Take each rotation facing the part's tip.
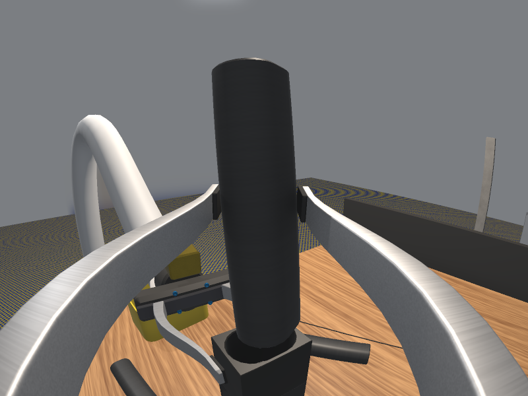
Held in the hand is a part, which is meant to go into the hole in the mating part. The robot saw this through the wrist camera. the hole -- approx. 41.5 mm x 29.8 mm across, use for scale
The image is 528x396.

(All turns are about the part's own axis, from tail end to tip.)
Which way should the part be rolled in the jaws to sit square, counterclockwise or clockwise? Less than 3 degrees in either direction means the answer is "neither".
clockwise
